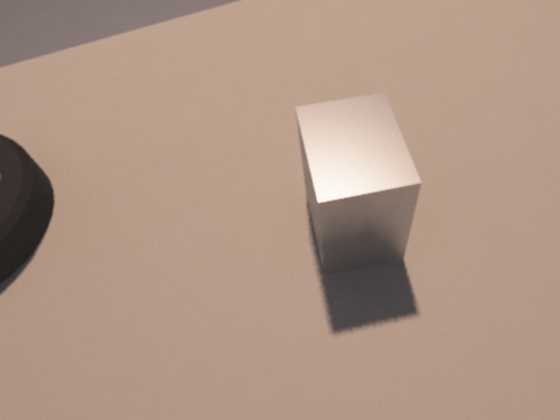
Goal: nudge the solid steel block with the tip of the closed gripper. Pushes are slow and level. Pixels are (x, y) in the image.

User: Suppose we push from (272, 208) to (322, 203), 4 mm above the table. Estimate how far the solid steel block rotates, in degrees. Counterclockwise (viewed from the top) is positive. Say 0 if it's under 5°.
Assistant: -27
